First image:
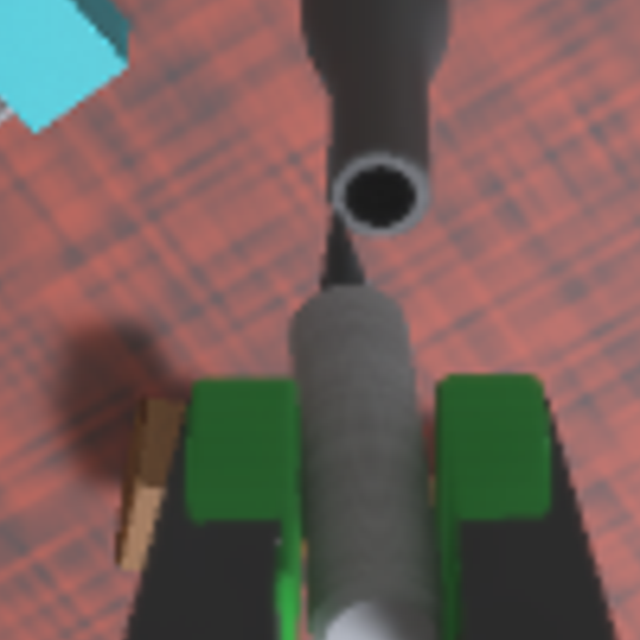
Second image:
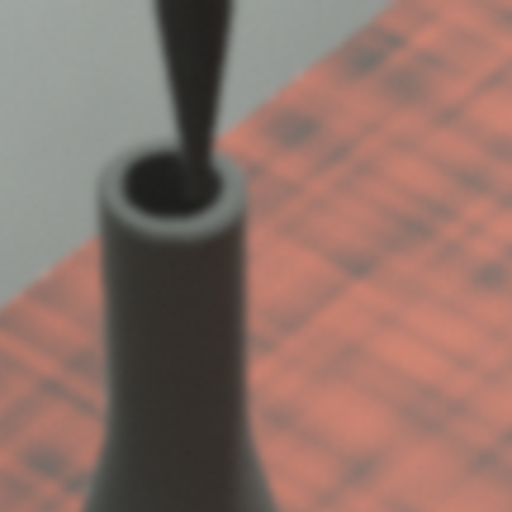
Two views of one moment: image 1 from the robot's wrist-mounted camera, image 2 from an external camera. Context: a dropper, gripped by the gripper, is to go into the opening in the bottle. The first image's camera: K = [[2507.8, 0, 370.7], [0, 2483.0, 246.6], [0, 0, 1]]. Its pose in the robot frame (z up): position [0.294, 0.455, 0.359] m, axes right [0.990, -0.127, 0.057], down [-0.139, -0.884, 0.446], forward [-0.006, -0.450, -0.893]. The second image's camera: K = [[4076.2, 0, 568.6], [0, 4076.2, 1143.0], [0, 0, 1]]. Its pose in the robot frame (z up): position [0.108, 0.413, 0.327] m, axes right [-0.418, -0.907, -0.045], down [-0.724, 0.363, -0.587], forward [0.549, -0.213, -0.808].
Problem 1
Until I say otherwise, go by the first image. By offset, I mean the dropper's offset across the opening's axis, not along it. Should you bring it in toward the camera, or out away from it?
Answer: In toward the camera
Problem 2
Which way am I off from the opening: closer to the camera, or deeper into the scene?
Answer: Deeper into the scene.
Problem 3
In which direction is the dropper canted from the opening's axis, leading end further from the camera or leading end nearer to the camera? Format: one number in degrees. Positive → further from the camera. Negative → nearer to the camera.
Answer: -1
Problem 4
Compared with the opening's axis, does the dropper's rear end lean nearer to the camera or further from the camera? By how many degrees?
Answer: further, 1 degree
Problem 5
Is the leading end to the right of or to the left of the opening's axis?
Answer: left
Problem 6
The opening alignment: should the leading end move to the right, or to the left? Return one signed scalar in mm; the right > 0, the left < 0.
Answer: 4
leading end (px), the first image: (336, 217)
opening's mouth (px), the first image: (379, 196)
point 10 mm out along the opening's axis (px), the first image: (381, 258)
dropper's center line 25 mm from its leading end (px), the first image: (354, 387)
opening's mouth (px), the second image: (172, 185)
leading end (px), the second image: (197, 195)
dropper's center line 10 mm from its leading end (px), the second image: (194, 55)
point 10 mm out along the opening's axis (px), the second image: (168, 53)
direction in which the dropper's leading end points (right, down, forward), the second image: [-0.06, 0.62, 0.78]
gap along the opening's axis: 2 mm
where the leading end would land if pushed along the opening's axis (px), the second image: (198, 225)
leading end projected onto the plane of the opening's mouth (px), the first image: (336, 203)
